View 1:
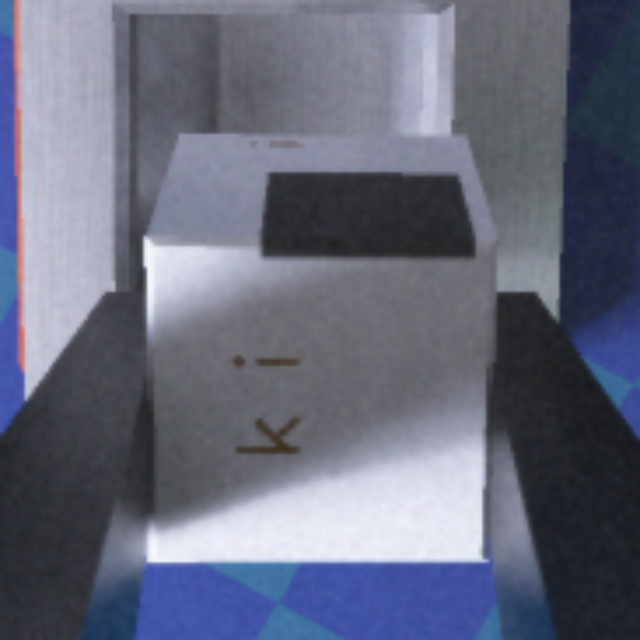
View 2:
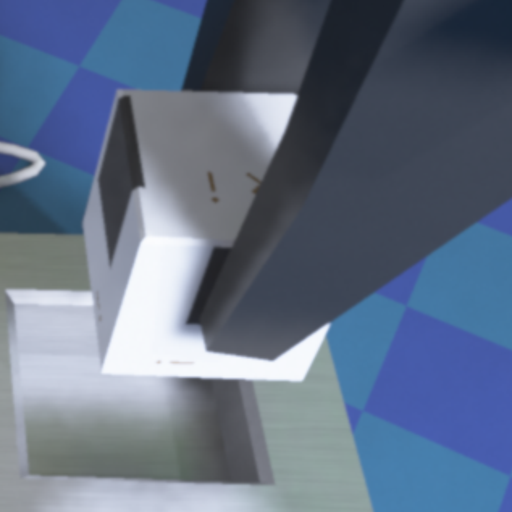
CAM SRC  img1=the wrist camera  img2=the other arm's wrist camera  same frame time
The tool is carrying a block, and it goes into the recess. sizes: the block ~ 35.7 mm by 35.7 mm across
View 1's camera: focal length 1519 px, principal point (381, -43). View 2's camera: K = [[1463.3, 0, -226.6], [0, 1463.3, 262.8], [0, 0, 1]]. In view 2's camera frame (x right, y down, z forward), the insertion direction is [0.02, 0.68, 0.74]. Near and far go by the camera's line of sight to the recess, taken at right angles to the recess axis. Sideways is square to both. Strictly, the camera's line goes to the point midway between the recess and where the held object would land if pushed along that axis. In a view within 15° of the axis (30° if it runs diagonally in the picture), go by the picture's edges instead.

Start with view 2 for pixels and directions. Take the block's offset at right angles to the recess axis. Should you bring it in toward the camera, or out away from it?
In toward the camera

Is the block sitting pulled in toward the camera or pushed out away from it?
Pushed out away from the camera, 7 mm.

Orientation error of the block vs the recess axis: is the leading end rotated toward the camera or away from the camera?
away

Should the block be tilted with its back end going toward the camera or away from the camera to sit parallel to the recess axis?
away

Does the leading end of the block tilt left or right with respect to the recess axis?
left

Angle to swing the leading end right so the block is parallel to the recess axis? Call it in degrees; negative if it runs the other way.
2

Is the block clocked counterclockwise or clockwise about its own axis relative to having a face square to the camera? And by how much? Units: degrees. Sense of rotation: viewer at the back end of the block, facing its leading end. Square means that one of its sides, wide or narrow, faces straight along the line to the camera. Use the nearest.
22 degrees counterclockwise
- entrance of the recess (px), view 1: (283, 168)
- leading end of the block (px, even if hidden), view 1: (322, 269)
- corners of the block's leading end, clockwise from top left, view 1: (186, 138), (459, 139), (452, 395), (188, 395)
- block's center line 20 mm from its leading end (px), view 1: (321, 335)
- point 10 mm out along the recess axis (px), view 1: (285, 190)
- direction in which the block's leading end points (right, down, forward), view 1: [-0.03, -0.17, 0.98]
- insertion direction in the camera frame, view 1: [-0.09, -0.15, 0.99]
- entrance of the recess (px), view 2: (132, 381)
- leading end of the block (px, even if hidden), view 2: (186, 301)
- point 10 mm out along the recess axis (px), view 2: (140, 349)
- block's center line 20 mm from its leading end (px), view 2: (212, 231)
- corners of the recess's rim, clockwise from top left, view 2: (15, 297), (225, 302), (262, 476), (30, 469)
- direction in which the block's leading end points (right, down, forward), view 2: [0.00, 0.64, 0.77]
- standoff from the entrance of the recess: 19 mm
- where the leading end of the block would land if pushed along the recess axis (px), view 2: (168, 364)
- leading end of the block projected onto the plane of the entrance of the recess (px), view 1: (315, 221)

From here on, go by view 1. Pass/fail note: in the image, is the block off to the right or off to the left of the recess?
Off to the right

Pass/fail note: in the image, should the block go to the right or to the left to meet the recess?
To the left

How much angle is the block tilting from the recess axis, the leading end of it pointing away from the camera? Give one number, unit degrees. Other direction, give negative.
-1

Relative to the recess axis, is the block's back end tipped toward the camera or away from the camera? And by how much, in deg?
1 degree away

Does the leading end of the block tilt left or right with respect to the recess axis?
right
